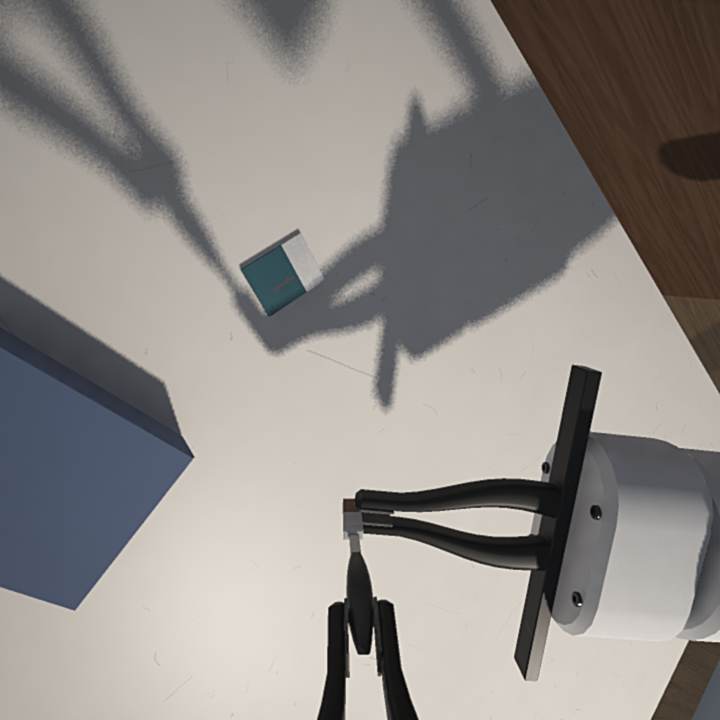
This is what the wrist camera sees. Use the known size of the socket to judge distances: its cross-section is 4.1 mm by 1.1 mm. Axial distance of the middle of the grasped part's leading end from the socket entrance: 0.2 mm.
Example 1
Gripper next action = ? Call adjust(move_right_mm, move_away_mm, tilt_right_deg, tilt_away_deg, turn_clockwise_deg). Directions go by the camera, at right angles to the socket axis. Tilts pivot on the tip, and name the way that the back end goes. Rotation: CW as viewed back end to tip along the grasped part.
adjust(-0.2, 0.0, -1, 0, 0)
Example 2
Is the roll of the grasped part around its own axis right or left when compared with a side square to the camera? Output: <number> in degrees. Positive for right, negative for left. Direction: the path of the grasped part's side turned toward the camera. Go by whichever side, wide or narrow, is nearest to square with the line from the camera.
7
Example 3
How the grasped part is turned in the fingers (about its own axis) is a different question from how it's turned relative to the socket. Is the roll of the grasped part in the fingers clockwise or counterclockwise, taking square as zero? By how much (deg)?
3 degrees clockwise
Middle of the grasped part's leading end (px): x=354, y=535
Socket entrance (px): x=353, y=535
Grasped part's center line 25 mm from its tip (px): x=358, y=581
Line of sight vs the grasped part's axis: 30 degrees
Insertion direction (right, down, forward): [-0.05, -0.17, 0.98]
